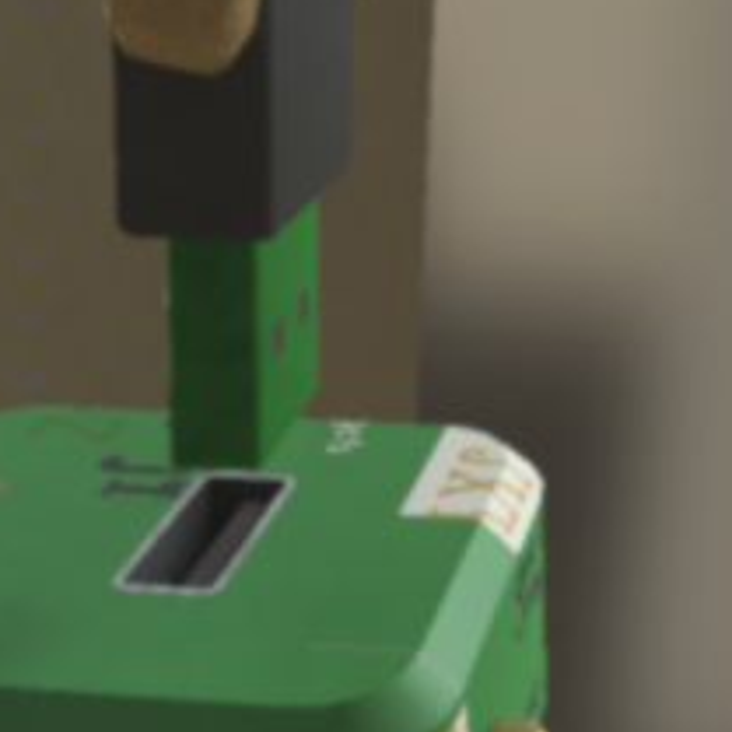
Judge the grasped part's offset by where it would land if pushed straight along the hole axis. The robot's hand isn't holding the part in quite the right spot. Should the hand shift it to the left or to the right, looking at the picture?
It should shift it to the left.
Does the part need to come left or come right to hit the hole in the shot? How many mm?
Left, 2 mm
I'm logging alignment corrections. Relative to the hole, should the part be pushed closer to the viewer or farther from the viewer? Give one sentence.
It should be pushed farther from the viewer.
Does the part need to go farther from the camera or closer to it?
Farther from the camera, by 4 mm.
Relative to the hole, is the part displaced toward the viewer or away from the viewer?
Toward the viewer
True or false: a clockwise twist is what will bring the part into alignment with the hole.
True
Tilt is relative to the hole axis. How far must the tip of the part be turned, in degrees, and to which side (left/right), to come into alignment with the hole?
2.8 degrees, right
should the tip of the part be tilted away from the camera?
yes
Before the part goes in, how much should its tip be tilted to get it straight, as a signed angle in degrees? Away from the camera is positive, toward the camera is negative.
+4.0°
